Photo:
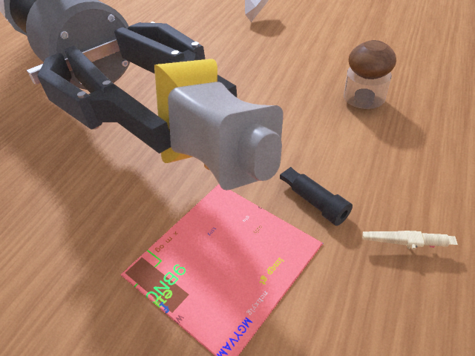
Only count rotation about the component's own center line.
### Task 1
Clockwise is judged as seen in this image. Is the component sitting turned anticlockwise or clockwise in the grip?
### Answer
Clockwise
